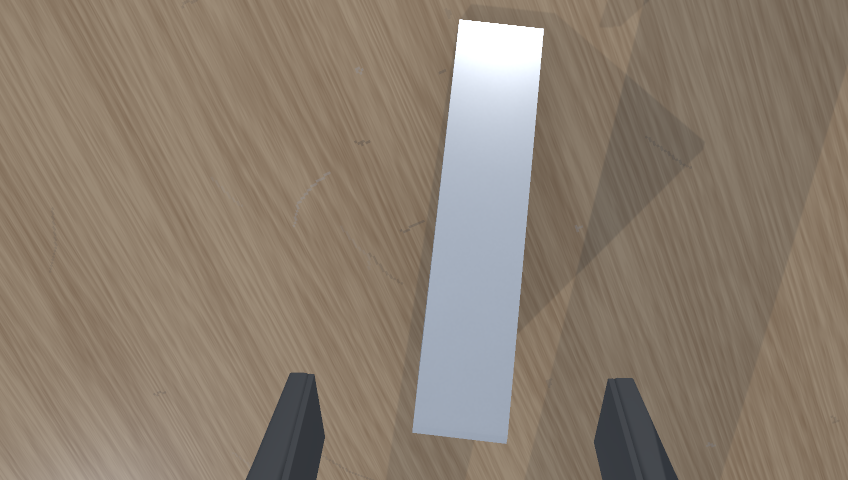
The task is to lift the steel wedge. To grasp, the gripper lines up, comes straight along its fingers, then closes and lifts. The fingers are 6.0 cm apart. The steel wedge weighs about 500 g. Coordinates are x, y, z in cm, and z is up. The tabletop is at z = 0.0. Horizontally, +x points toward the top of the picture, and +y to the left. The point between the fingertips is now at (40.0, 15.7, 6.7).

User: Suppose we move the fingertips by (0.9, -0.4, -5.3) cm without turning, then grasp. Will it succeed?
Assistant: Yes.

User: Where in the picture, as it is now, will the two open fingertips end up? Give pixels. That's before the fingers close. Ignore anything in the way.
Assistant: (367, 286) and (571, 288)
